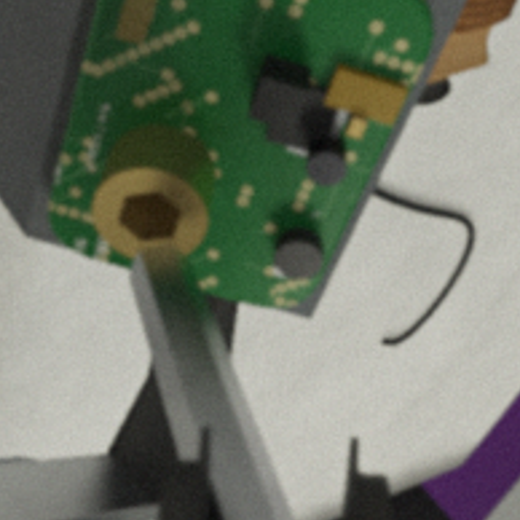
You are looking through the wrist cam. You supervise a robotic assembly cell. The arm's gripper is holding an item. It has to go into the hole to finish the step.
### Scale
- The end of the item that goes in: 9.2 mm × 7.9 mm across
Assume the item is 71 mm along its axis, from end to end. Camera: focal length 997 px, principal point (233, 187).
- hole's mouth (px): (149, 217)
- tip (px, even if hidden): (159, 267)
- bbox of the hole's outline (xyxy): [118, 191, 181, 241]
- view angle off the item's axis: 32.8 degrees
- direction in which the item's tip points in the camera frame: [-0.24, -0.44, 0.86]
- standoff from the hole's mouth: 8 mm
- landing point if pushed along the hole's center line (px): (167, 232)
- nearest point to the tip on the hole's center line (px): (140, 251)
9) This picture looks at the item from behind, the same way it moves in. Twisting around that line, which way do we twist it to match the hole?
Counterclockwise.
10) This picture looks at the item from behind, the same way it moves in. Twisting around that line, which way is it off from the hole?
Clockwise.
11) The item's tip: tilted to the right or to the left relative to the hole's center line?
left
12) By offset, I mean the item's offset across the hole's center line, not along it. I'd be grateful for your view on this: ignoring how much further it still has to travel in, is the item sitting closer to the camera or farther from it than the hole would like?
farther
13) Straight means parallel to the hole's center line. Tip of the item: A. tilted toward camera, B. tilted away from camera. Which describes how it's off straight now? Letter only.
B
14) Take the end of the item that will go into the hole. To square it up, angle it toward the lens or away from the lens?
Toward the lens
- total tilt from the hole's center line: 20.5 degrees
